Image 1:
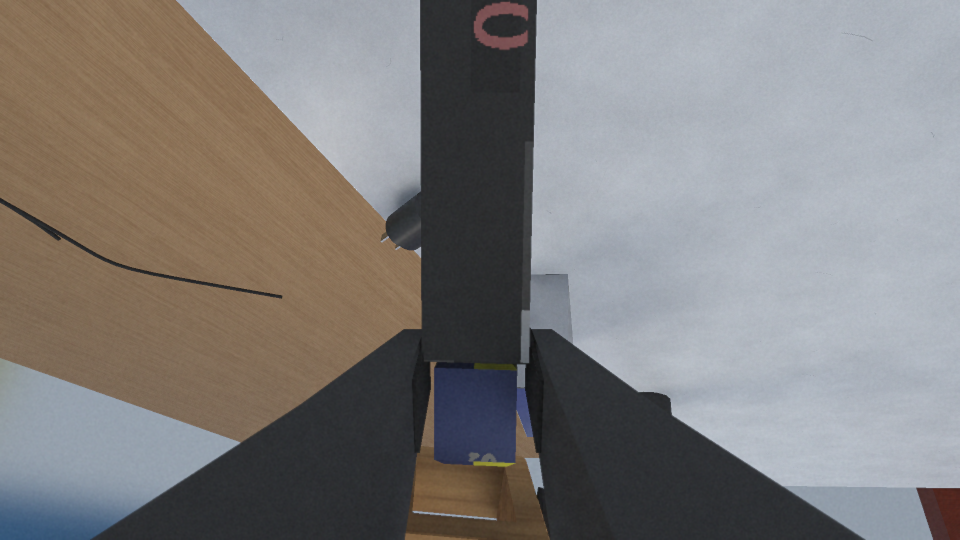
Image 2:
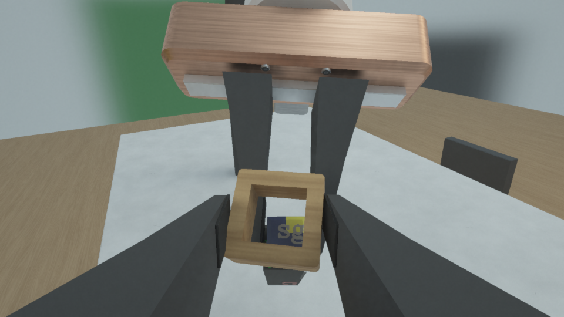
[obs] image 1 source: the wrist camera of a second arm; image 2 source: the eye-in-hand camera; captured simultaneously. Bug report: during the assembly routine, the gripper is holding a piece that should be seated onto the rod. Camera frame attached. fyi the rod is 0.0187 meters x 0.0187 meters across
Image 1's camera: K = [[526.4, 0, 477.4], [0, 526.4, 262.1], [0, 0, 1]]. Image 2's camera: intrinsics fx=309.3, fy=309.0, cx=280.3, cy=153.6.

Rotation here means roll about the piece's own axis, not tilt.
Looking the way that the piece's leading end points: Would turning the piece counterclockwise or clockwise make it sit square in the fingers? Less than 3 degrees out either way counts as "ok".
Counterclockwise

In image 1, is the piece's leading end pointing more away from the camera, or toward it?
Toward

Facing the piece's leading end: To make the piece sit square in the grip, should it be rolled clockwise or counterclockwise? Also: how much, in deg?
Clockwise, 8 degrees

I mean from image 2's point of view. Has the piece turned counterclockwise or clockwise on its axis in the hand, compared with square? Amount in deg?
Clockwise, 8 degrees
